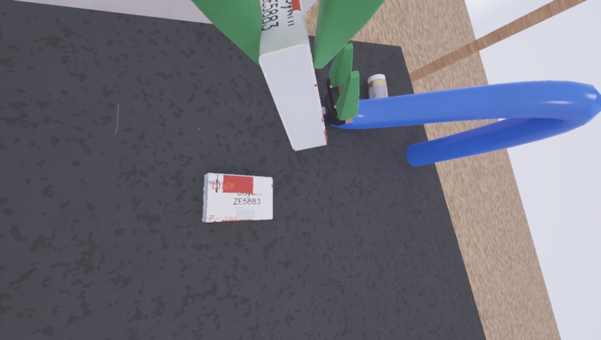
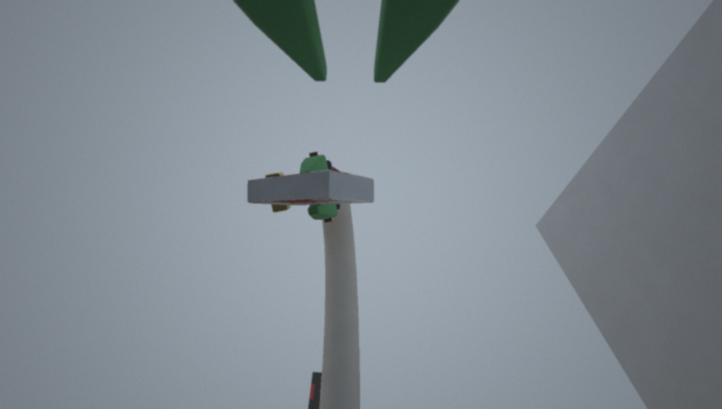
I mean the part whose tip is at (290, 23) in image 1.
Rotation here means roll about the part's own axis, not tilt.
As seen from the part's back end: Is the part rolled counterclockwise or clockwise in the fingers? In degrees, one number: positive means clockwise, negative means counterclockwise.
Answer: -14
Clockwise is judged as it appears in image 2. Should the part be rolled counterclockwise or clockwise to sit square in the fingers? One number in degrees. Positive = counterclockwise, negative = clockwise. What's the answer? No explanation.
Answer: 14
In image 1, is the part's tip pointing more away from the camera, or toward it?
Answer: Away
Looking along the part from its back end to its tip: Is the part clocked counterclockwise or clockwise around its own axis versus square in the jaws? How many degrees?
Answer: Counterclockwise, 14°
